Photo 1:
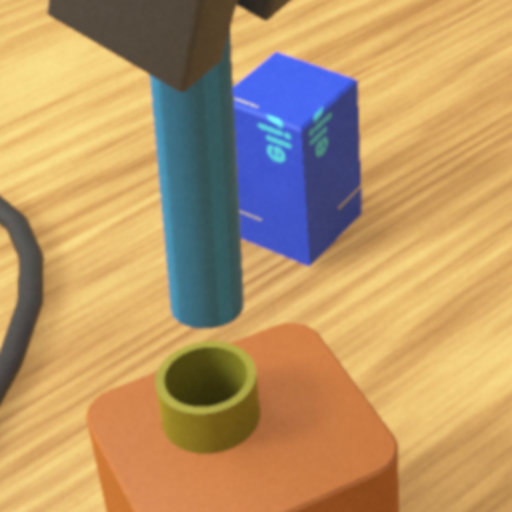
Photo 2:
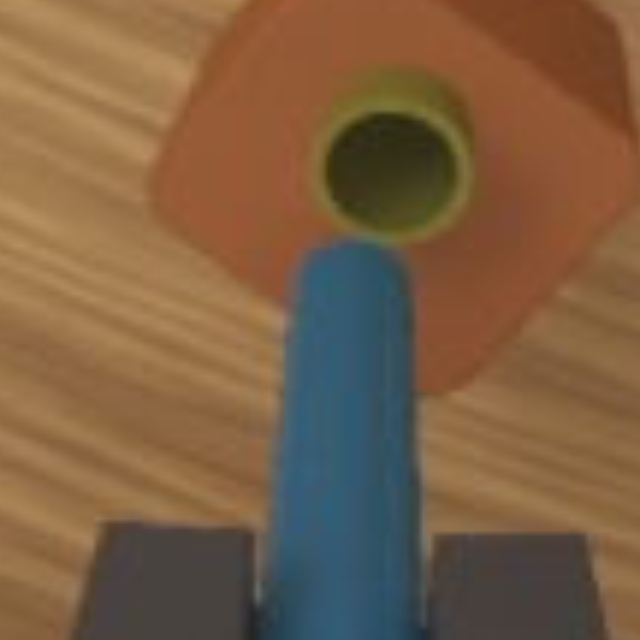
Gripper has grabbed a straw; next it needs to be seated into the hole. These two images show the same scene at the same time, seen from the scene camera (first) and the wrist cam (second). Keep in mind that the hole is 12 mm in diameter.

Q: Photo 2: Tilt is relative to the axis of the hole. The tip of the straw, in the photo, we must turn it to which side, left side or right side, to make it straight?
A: right

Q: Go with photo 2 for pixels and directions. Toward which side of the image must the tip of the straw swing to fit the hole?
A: Right

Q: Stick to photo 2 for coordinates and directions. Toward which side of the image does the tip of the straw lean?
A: Left

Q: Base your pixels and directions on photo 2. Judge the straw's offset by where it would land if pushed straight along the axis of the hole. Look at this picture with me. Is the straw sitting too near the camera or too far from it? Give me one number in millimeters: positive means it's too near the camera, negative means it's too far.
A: -4 mm

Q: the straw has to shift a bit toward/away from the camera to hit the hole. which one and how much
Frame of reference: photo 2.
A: toward, 4 mm

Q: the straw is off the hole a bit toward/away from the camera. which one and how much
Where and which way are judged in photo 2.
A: away, 4 mm

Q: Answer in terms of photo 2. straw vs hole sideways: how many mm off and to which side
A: 2 mm, left
